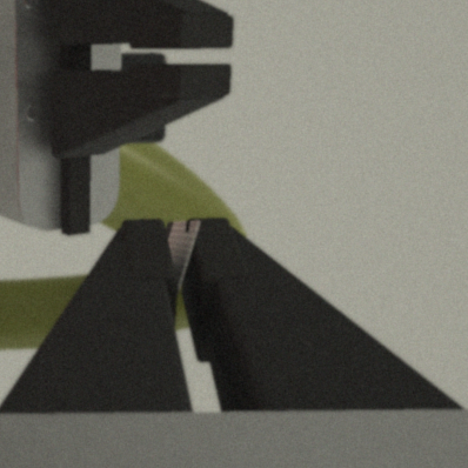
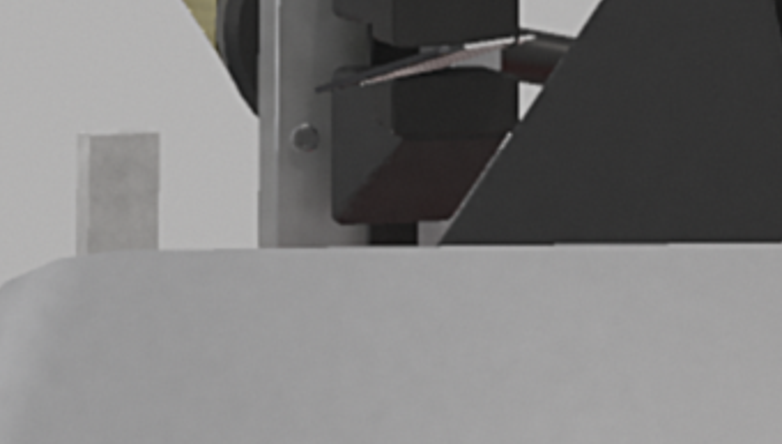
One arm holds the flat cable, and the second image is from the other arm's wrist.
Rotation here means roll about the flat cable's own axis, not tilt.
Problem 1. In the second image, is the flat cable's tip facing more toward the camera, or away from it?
Toward
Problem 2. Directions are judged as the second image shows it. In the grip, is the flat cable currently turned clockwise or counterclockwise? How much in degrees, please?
Counterclockwise, 17.6°
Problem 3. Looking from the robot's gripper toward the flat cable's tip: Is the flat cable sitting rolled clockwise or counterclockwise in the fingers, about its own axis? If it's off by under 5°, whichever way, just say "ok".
Clockwise
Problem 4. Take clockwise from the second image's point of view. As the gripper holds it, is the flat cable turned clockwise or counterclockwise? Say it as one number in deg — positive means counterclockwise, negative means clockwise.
17.6
